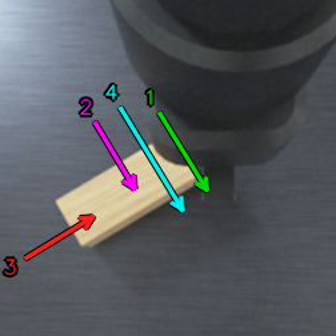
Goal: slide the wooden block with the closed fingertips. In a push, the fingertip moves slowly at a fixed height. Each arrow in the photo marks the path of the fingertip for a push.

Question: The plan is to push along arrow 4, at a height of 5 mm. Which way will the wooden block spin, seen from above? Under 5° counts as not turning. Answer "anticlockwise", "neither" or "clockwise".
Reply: clockwise
